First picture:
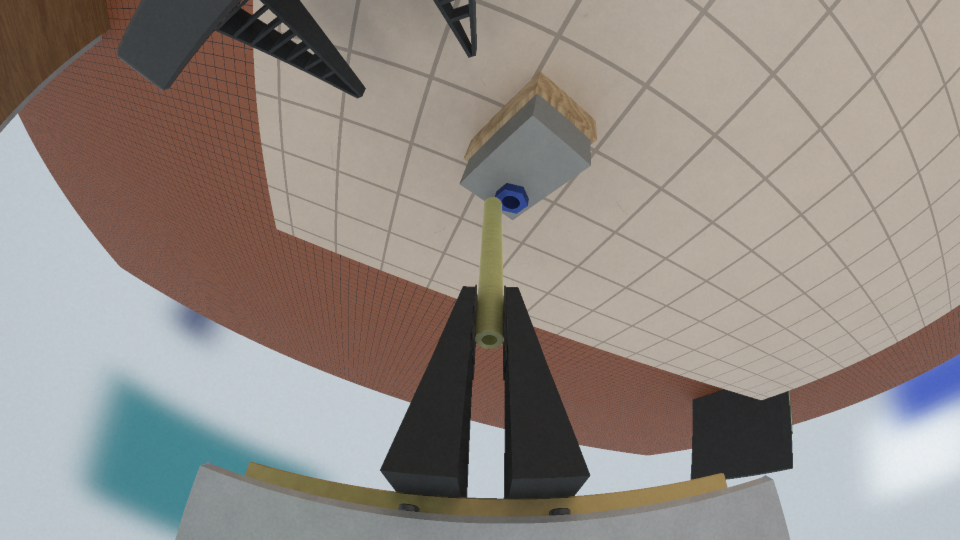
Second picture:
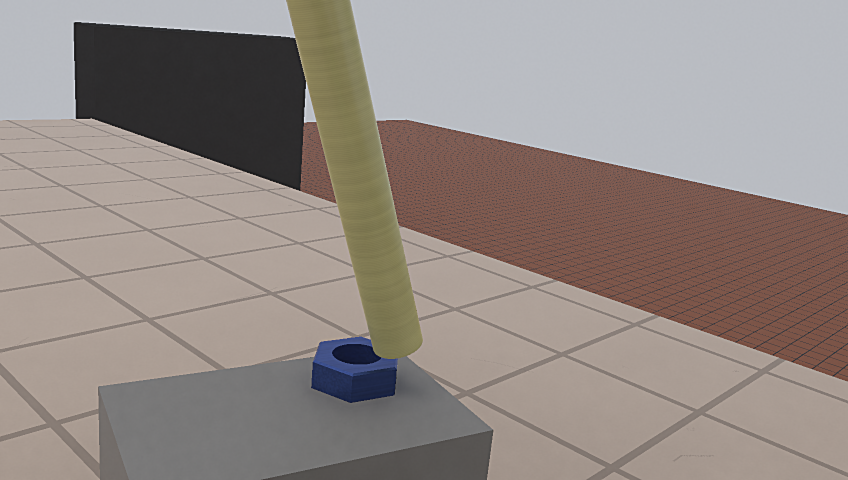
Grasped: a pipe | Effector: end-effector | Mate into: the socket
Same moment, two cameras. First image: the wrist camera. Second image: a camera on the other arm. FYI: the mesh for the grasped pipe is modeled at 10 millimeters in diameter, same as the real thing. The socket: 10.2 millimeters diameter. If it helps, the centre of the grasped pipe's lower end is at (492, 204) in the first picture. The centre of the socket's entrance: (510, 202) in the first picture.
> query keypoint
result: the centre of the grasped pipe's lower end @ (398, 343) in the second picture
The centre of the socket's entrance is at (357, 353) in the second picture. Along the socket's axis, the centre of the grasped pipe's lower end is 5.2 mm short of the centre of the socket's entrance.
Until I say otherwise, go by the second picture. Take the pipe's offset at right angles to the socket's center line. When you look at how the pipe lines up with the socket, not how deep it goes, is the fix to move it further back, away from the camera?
Yes

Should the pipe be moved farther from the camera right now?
Yes

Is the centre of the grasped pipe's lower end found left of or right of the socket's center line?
right

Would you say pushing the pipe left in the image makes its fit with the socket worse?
No

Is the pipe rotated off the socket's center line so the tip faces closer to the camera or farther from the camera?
farther

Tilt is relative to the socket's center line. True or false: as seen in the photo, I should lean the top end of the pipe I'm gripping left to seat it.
False

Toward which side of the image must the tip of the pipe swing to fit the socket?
Left
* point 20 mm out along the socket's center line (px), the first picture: (505, 228)
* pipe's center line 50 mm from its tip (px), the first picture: (491, 259)
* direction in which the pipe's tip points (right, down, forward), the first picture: [0.02, -0.63, 0.78]
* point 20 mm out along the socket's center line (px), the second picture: (364, 260)
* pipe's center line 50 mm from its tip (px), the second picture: (341, 100)
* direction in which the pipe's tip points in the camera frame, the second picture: [0.17, 0.88, 0.45]
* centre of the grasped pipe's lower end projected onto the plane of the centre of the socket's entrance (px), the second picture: (395, 367)
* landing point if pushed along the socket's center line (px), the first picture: (494, 198)
